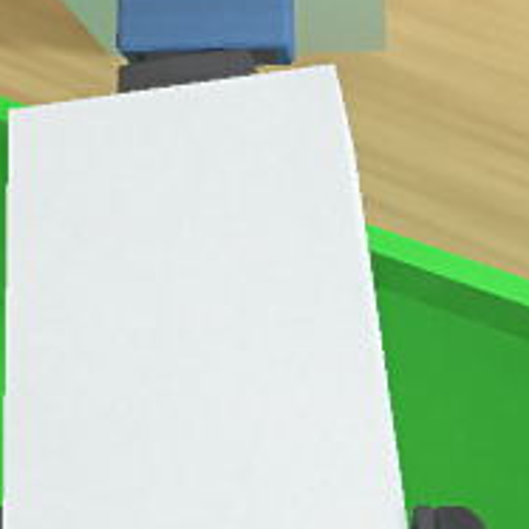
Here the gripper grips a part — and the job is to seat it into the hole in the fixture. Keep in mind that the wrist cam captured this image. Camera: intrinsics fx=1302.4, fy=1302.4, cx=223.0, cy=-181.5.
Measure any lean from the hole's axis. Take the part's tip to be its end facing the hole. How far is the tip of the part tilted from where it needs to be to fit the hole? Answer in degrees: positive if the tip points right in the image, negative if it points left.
-4.4°
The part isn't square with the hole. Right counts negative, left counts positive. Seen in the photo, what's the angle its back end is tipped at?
-4.4°
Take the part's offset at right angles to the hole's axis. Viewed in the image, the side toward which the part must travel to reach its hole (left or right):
Right
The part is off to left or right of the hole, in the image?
Left
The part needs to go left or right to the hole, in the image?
Right
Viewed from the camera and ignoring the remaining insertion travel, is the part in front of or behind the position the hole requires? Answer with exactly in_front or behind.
in_front
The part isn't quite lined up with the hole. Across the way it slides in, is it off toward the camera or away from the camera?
toward
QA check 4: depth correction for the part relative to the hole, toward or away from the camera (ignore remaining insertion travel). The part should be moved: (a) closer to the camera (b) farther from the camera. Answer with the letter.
b
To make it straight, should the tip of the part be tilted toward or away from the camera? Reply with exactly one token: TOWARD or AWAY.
TOWARD
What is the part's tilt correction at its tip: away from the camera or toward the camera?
The tip needs 11.5° toward the camera.
